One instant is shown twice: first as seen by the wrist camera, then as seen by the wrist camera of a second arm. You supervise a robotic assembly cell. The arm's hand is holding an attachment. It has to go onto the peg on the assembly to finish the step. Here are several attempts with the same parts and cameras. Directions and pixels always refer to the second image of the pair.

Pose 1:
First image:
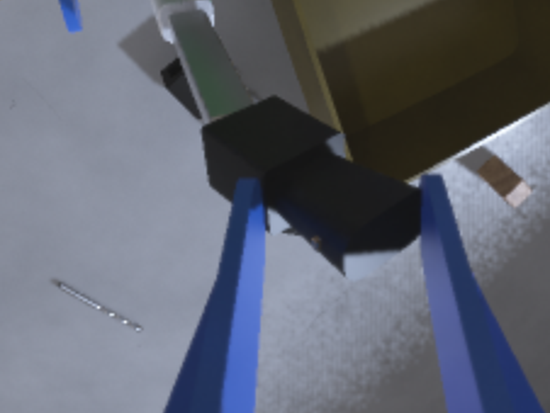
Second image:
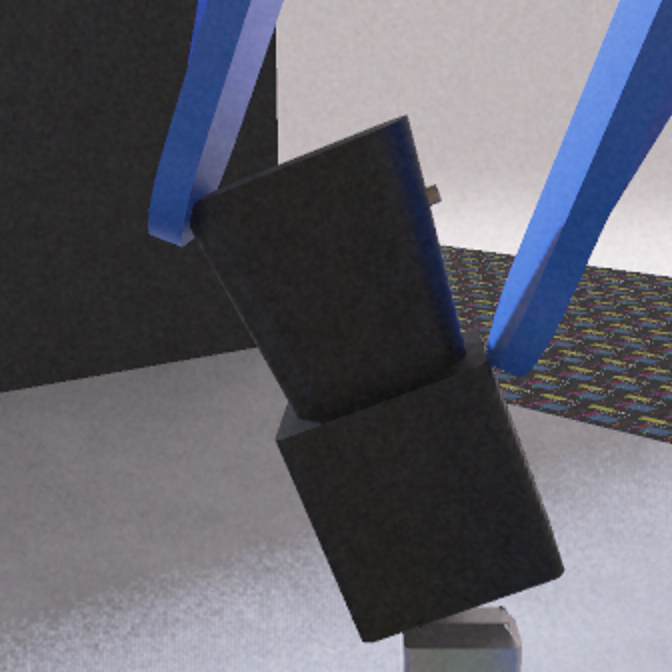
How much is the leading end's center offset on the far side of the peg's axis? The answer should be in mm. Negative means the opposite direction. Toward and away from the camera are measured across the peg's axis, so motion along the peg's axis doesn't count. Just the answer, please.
0

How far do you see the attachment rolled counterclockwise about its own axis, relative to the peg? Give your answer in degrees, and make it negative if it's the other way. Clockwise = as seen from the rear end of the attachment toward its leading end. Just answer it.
-2

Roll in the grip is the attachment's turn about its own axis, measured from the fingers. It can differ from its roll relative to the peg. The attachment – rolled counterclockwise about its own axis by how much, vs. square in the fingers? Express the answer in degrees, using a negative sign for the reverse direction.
0

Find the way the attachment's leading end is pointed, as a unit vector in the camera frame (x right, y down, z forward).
[0.36, 0.89, 0.29]

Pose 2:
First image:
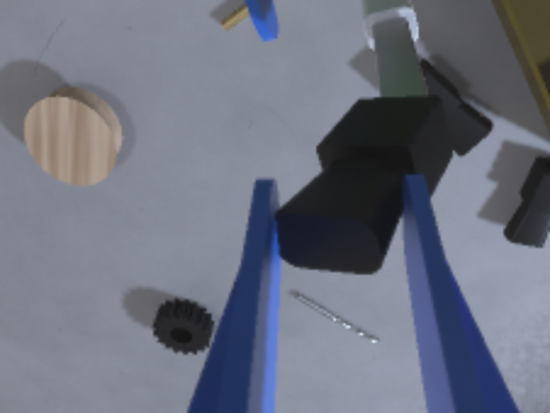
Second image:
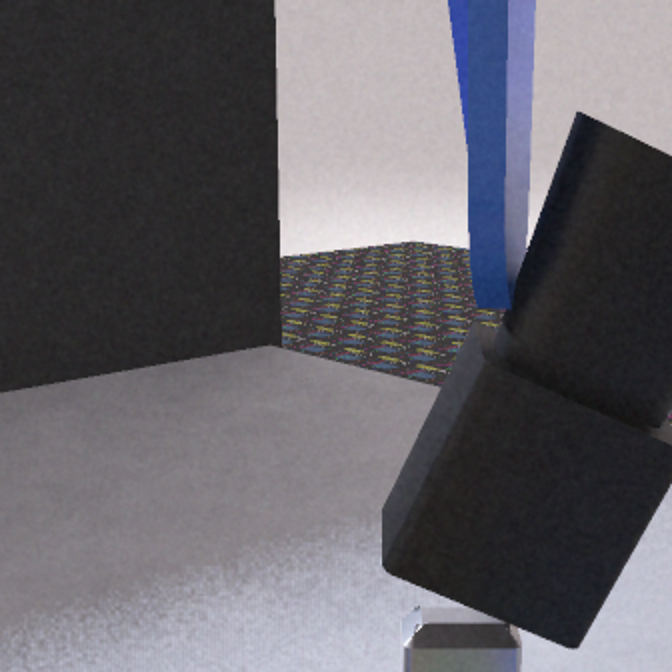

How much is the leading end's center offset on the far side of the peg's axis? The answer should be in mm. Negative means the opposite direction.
-1

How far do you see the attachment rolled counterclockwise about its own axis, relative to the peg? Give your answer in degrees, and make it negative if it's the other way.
-1

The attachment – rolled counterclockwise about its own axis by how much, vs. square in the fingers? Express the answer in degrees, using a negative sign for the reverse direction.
13

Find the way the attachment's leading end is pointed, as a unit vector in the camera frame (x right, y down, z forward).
[-0.42, 0.86, 0.31]

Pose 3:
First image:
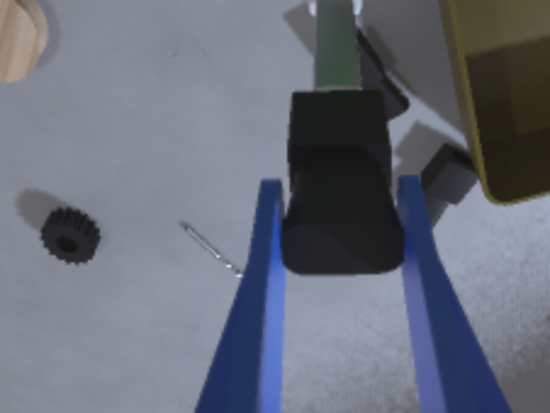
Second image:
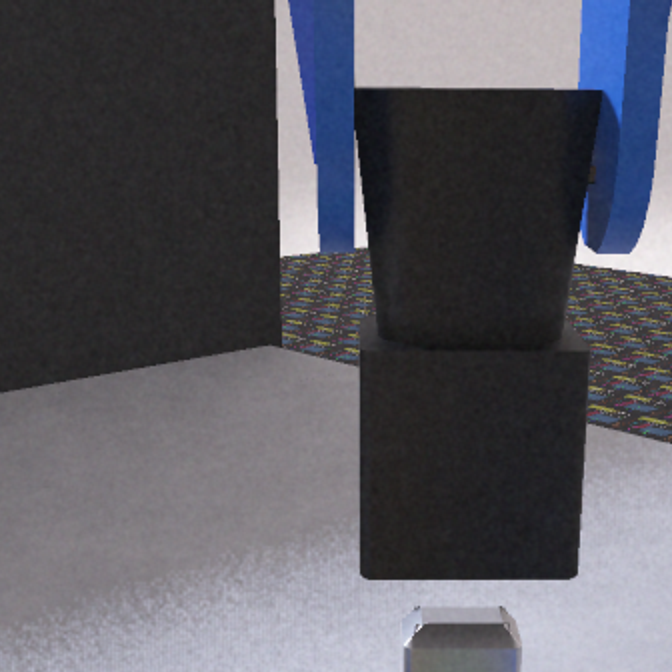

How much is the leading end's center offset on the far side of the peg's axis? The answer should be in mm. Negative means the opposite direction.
0

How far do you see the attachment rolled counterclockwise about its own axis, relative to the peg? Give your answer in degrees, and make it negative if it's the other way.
0

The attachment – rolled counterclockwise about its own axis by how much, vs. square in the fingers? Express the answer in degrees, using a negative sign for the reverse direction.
0

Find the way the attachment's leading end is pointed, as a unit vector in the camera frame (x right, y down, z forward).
[-0.01, 0.95, 0.31]

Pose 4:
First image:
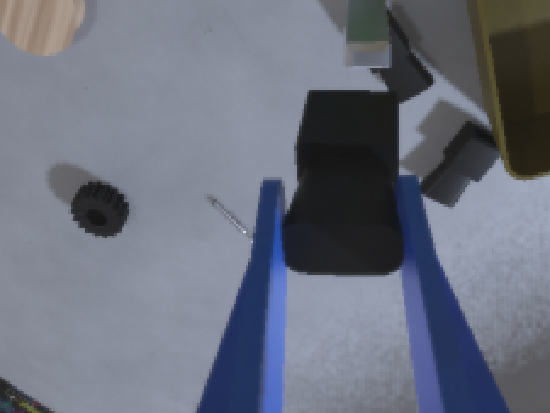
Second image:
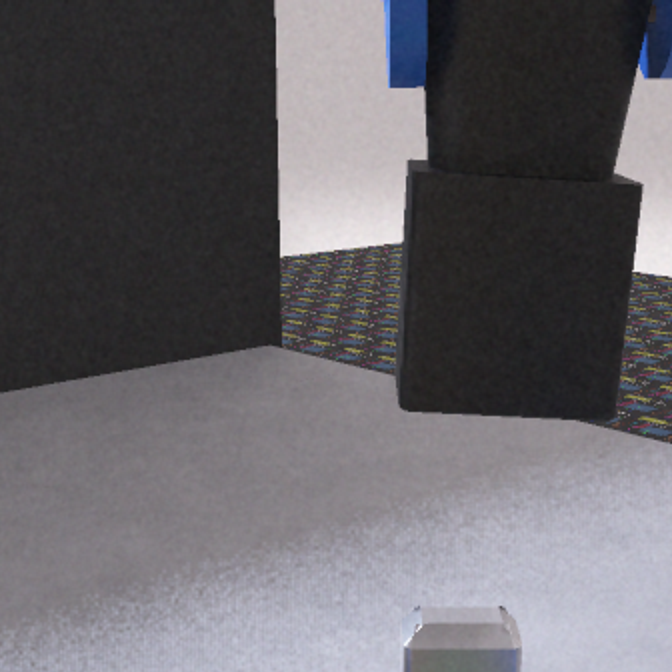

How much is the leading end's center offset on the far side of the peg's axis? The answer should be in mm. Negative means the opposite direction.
5

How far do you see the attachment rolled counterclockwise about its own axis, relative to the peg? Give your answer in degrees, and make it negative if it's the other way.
0

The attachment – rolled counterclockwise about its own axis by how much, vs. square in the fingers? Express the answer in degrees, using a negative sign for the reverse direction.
0

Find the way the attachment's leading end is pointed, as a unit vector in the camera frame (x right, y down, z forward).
[-0.06, 0.95, 0.31]

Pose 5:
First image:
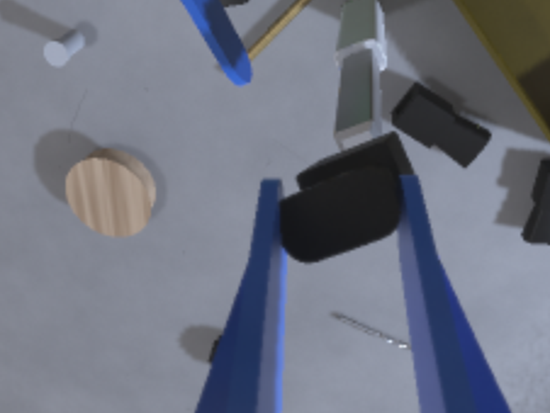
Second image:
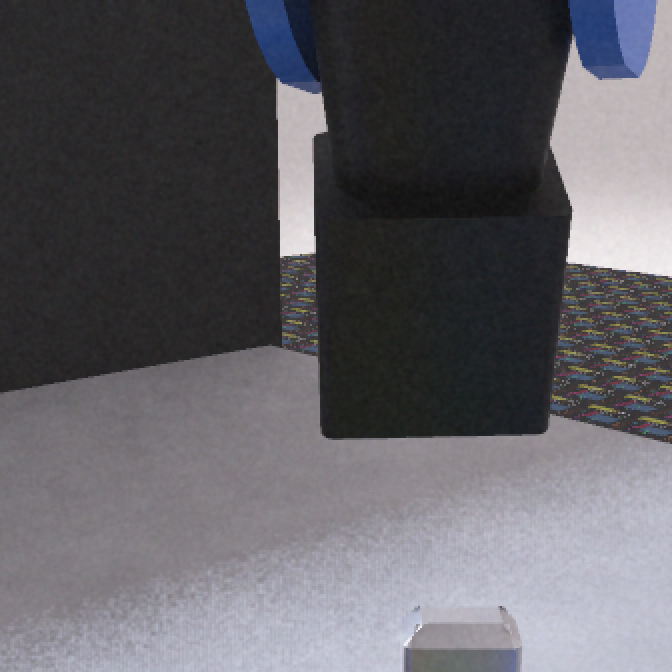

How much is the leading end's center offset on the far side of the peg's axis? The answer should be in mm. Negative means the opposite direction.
-1

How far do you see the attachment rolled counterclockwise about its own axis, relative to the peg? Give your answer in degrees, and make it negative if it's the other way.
2

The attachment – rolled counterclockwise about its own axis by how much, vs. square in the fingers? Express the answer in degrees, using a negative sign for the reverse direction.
21

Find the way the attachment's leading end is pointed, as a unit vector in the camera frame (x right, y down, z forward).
[-0.01, 0.78, 0.63]
